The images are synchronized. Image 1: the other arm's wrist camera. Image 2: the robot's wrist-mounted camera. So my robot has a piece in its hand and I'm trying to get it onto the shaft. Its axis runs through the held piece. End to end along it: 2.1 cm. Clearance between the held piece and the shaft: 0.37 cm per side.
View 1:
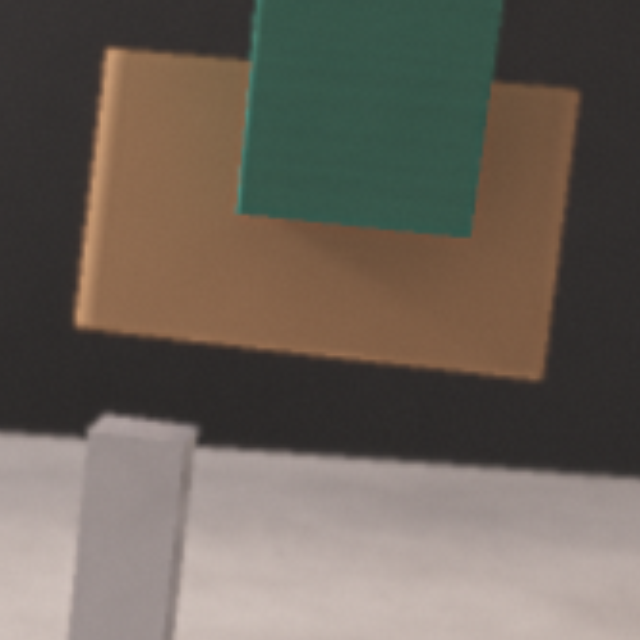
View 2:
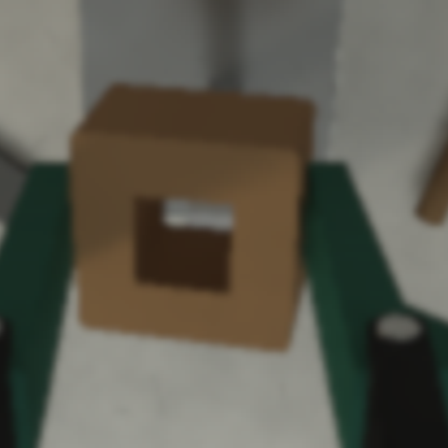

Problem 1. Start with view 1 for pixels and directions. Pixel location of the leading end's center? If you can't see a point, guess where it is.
[315, 353]
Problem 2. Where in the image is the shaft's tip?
[143, 429]
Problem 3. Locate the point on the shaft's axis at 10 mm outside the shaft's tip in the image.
[155, 310]
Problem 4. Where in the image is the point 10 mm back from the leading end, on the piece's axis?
[330, 231]
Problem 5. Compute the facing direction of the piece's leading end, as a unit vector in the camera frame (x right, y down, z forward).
[-0.11, 0.99, 0.06]
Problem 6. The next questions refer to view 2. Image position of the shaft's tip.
[209, 233]
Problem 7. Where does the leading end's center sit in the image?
[209, 186]
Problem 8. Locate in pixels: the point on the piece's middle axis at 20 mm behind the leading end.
[183, 242]
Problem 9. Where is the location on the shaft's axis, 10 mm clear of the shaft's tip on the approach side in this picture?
[206, 261]
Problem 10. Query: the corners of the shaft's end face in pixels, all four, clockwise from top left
[188, 213], [232, 215], [230, 254], [187, 251]
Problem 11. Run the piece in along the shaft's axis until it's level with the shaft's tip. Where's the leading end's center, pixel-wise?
[211, 166]
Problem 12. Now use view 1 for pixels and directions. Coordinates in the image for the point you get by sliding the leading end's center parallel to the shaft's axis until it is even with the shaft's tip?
[303, 449]
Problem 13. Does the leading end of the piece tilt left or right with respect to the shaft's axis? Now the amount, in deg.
Left, 1°
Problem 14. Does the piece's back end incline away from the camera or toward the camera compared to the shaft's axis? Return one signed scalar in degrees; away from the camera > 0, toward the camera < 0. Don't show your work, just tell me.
8
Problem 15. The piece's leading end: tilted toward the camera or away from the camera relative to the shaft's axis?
Toward
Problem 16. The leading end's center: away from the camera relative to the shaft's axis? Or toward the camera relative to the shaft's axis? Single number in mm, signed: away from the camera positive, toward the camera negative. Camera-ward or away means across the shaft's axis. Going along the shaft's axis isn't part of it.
-1.4
